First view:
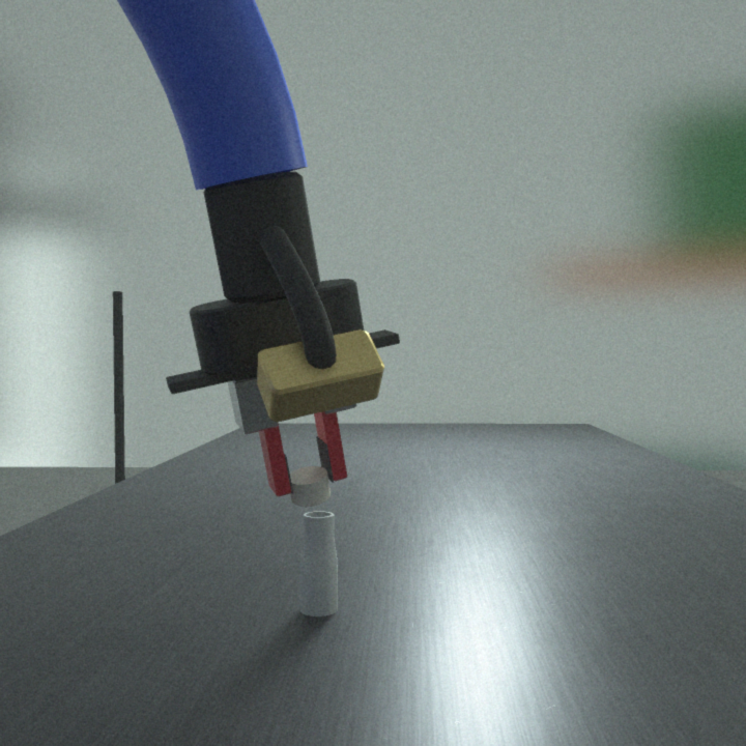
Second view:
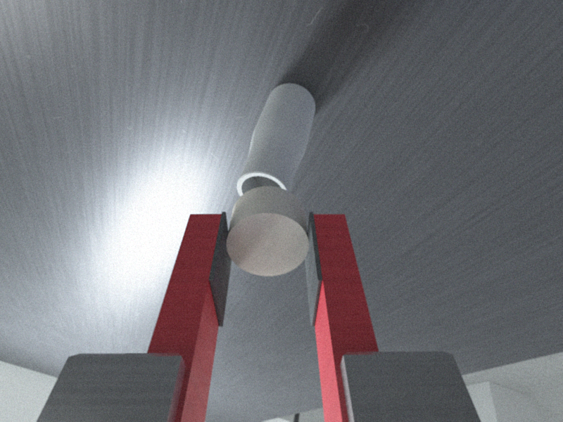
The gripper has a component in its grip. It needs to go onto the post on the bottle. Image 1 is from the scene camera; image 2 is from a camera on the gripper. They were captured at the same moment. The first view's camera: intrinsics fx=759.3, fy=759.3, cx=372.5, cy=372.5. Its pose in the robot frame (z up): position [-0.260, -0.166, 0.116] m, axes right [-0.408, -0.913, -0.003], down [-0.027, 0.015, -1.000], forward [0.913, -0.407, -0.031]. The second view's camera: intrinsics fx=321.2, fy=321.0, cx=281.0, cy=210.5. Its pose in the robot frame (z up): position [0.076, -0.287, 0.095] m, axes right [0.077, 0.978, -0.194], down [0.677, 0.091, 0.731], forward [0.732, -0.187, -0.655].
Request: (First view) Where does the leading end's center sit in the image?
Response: (311, 497)

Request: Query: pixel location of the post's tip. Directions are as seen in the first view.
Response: (318, 514)

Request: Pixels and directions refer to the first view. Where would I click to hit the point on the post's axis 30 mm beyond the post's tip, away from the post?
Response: (318, 462)

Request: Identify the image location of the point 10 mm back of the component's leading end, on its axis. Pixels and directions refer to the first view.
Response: (308, 481)

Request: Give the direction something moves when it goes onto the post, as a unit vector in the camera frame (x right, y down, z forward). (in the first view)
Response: [0.00, 1.00, 0.03]

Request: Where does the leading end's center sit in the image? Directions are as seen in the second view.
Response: (268, 217)

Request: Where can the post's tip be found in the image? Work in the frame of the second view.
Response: (262, 192)

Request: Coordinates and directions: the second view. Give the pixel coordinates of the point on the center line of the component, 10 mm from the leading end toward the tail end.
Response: (268, 237)

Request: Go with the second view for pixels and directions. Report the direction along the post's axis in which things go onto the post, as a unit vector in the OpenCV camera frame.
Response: [0.19, -0.73, 0.65]

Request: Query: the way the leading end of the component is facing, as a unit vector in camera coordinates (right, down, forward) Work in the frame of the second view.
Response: [-0.02, -0.56, 0.83]

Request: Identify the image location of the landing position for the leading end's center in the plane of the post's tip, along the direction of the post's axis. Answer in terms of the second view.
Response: (275, 194)

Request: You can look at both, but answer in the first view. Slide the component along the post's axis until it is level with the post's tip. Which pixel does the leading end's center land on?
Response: (311, 514)

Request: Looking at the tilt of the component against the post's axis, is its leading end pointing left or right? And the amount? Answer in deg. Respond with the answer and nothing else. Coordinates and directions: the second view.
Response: left, 8°

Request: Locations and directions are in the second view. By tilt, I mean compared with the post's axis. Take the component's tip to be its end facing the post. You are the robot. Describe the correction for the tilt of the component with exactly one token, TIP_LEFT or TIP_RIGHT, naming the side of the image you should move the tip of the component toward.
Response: TIP_RIGHT

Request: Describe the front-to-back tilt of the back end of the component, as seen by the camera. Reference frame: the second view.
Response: Leaning toward the camera

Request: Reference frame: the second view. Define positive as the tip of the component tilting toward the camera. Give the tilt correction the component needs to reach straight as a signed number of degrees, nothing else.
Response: 17

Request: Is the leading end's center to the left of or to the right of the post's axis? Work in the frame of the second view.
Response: right
